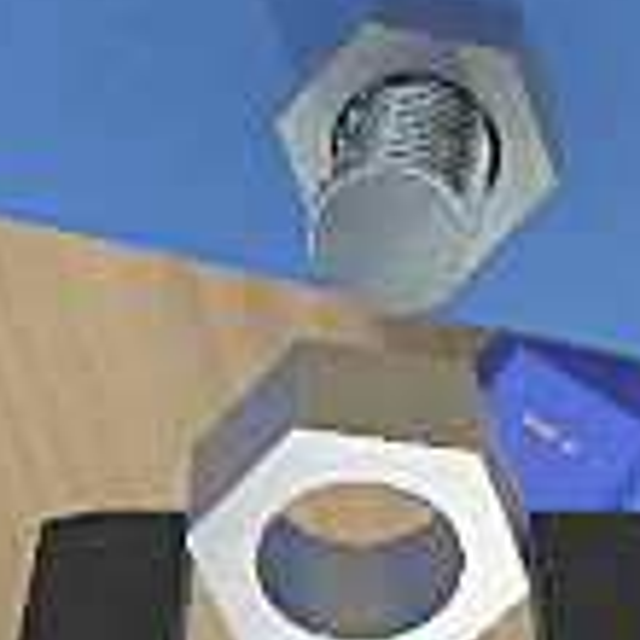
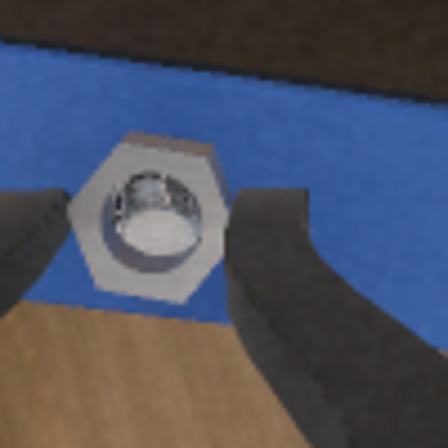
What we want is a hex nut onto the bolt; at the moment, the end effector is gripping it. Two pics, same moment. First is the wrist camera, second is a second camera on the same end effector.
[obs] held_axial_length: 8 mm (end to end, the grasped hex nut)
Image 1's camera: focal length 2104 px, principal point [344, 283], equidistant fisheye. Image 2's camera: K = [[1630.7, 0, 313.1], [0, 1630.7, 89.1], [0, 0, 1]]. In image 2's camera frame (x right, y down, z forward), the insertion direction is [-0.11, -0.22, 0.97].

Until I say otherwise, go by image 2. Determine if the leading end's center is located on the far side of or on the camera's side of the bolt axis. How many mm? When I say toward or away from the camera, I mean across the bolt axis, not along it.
camera's side, 8.3 mm
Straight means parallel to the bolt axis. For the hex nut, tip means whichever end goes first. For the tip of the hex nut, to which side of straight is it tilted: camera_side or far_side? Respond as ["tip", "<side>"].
["tip", "far_side"]
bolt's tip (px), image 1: [390, 242]
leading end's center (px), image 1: [359, 466]
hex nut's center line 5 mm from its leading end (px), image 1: [359, 522]
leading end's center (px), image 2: [160, 207]
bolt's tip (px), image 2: [158, 246]
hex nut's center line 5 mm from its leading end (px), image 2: [155, 216]
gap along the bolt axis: 11.4 mm
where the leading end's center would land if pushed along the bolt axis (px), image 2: [158, 179]
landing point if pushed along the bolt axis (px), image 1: [384, 368]
